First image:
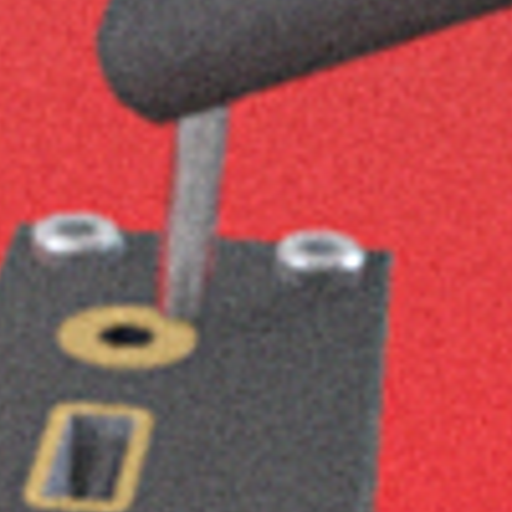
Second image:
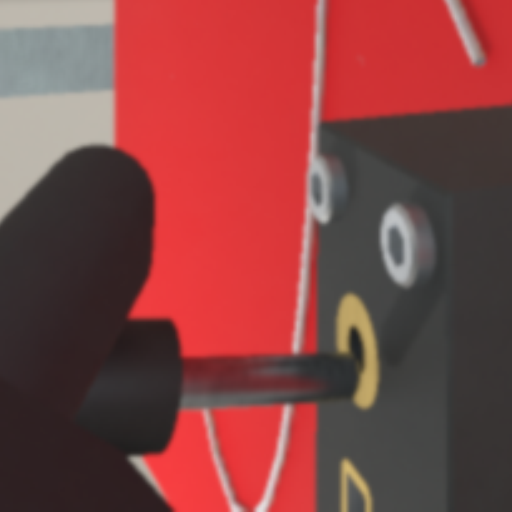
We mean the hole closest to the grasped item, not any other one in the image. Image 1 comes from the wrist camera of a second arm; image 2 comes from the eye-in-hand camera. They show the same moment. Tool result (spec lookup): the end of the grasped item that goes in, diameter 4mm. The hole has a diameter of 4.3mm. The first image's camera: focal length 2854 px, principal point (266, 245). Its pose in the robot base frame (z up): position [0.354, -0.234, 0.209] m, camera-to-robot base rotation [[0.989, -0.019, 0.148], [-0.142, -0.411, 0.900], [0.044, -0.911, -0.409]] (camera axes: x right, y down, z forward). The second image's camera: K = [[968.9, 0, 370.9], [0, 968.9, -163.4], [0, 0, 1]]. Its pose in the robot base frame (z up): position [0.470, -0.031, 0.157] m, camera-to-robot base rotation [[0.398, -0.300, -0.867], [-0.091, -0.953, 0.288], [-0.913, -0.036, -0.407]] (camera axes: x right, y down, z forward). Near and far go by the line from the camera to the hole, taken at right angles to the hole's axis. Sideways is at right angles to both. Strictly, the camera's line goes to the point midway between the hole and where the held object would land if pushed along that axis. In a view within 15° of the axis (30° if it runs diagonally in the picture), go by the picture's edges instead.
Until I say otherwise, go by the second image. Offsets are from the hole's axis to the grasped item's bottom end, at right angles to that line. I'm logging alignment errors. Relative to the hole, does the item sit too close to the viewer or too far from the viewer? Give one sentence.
It sits too close to the viewer.
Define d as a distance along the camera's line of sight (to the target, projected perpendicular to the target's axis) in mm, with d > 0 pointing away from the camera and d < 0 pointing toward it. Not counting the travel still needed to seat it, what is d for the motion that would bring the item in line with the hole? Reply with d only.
3.3
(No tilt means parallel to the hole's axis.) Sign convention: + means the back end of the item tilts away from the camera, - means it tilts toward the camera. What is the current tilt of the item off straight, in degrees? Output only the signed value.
-6.9
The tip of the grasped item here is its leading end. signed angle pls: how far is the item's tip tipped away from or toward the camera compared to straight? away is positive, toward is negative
+6.9°
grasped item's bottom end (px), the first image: (180, 319)
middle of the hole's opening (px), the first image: (127, 336)
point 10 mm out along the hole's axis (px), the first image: (130, 209)
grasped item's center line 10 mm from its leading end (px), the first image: (195, 183)
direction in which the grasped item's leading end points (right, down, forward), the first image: [-0.11, 0.96, 0.25]
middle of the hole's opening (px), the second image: (356, 349)
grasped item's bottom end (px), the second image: (354, 376)
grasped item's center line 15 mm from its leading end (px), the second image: (197, 382)
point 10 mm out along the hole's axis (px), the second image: (256, 369)
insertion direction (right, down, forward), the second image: [0.91, 0.04, 0.41]
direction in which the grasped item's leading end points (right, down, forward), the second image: [0.88, 0.21, 0.44]
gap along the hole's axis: 1.9 mm
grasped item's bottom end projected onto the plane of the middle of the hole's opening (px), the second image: (373, 372)
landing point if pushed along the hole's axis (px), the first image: (179, 343)
